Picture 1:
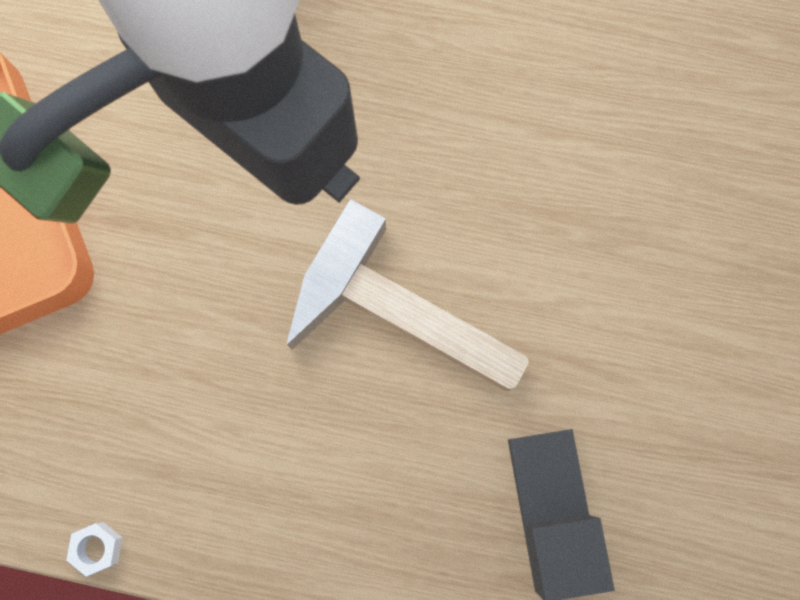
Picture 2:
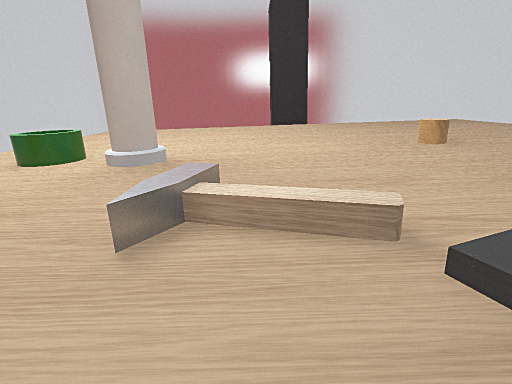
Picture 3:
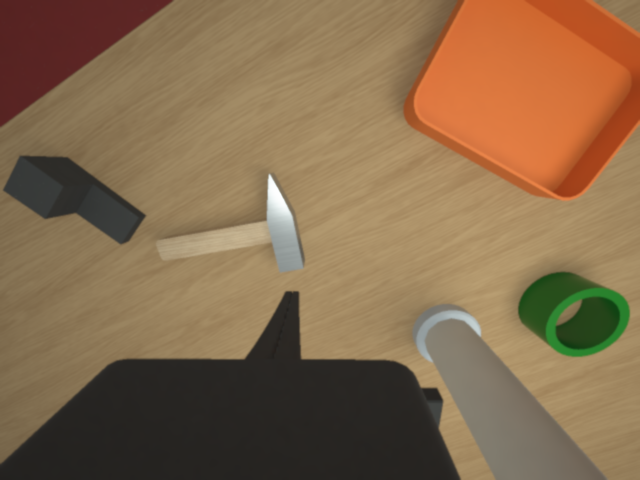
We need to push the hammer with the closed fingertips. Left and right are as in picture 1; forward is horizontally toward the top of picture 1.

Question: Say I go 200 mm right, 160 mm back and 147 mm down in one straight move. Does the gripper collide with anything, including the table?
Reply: No.
